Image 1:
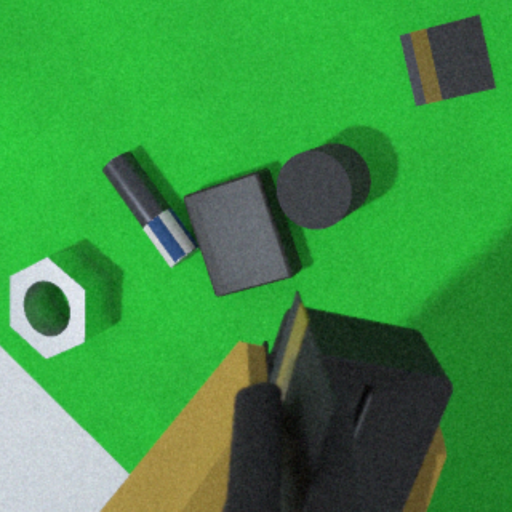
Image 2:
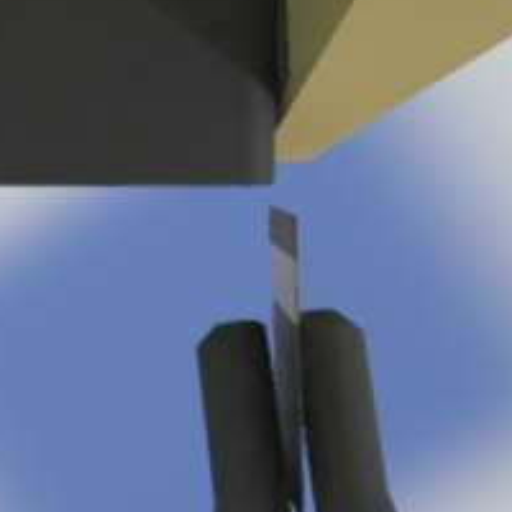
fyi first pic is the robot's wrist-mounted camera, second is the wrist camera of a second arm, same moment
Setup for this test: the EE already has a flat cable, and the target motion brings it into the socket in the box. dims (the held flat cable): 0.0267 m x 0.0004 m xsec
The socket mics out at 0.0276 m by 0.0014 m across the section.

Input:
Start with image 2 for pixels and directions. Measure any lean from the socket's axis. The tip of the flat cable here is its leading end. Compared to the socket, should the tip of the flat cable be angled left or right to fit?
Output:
Right.
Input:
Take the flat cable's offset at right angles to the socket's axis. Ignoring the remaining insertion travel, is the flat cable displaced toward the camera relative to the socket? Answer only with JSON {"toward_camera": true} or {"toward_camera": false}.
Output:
{"toward_camera": false}
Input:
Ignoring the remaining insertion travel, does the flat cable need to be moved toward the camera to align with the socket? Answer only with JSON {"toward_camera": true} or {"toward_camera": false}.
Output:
{"toward_camera": true}
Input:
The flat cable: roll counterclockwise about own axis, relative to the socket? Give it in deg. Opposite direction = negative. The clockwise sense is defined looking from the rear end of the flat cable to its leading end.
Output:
2
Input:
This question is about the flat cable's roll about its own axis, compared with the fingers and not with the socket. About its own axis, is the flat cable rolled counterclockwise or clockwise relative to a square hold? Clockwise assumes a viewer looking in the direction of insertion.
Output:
clockwise
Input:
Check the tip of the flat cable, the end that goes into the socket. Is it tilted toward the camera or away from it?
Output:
Toward the camera
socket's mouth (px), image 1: (343,453)
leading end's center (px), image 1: (275,365)
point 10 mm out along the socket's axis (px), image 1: (358,496)
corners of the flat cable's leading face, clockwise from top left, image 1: (294,294), (297,295), (256,433), (253,433)
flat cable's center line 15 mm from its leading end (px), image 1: (289,423)
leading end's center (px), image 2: (281,210)
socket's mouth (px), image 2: (105,186)
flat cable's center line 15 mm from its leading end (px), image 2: (285,356)
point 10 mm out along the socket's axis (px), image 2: (105,295)
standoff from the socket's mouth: 2.3 mm
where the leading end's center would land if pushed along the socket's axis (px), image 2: (281,187)
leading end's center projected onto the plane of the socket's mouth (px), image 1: (273,357)
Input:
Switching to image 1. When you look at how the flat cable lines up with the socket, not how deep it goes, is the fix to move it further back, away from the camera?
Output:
Yes
